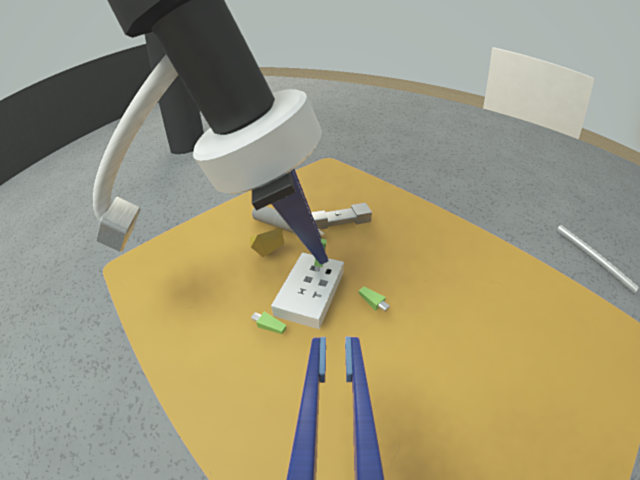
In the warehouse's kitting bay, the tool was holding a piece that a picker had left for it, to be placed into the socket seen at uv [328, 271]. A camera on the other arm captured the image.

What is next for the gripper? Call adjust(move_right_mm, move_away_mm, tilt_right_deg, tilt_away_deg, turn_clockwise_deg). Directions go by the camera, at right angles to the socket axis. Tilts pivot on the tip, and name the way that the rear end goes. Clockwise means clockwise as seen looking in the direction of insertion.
adjust(9.2, -2.2, -12, -7, 14)

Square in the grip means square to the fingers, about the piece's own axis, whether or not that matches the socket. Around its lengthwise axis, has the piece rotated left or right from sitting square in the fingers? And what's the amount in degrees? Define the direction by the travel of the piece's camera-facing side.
Unclear from this view: probably between 35° left and 8° right. I'd look again from closer, or from another side.

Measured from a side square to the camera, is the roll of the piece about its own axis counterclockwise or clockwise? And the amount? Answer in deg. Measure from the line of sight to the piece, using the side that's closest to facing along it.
Unclear from this view: probably between 28° clockwise and 15° counterclockwise. I'd look again from closer, or from another side.

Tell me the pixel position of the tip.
[317, 269]

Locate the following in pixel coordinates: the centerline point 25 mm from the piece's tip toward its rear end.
[323, 244]

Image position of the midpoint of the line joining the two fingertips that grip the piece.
[322, 254]

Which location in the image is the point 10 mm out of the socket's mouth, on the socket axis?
[328, 263]

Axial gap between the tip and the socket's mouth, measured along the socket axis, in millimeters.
1 mm

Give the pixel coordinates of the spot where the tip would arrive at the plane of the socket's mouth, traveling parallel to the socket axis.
[317, 270]
